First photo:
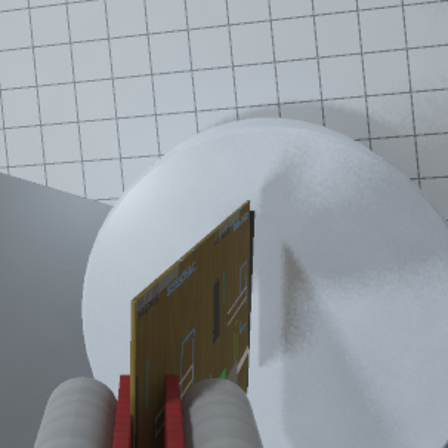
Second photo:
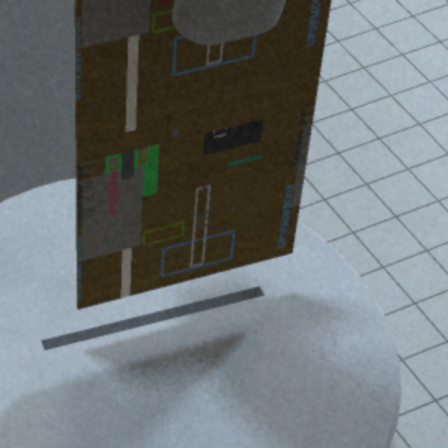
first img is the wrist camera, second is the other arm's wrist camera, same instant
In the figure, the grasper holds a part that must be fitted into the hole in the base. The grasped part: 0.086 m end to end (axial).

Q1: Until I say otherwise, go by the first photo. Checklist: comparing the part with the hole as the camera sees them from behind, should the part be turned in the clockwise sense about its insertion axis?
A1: Yes

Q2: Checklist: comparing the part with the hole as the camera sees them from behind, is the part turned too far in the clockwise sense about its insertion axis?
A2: No

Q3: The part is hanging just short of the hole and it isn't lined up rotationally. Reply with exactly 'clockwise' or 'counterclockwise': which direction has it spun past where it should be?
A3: counterclockwise

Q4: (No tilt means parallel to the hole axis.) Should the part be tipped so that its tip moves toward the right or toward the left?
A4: Its tip should move toward the left.

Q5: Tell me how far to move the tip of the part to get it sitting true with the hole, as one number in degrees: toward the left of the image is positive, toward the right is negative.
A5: 10.8°

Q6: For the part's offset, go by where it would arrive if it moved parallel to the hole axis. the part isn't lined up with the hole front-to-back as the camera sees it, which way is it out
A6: forward, toward the camera

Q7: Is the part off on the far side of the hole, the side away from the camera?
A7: No

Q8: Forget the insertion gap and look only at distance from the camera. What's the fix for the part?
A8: Move it away from the camera.
